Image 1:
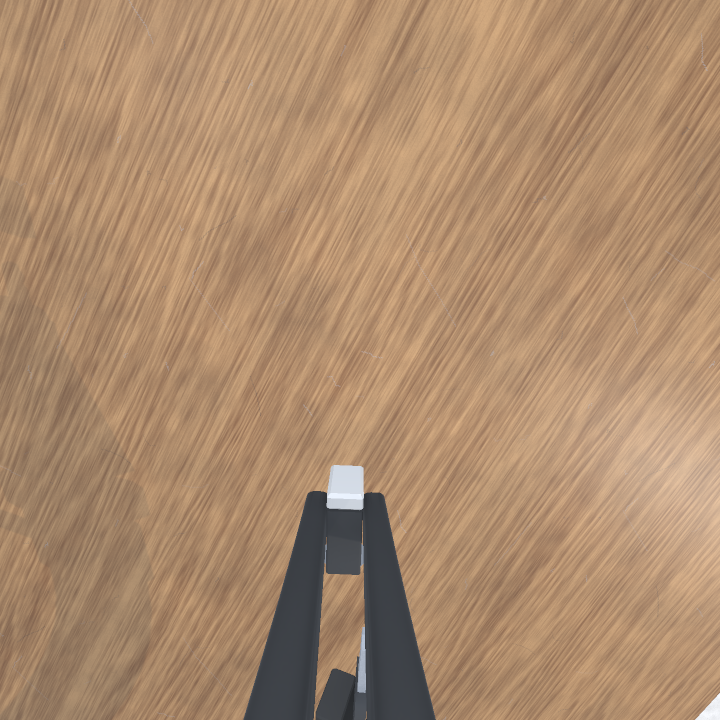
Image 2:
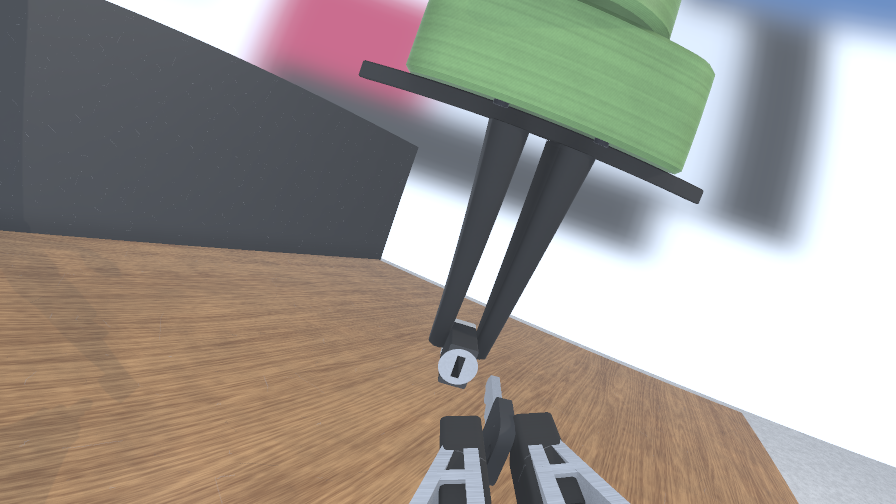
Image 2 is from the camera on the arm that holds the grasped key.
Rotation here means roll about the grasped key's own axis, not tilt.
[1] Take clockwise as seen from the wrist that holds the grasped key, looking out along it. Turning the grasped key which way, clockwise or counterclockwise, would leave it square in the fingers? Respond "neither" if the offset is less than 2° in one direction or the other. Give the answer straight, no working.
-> counterclockwise

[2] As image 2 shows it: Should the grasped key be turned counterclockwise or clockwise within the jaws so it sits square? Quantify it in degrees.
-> 16° counterclockwise

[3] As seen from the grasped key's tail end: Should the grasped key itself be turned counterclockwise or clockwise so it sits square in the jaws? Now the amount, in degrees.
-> 16° counterclockwise

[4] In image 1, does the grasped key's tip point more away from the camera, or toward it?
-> toward

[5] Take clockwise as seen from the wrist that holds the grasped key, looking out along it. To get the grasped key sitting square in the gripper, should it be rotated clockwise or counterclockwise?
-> counterclockwise
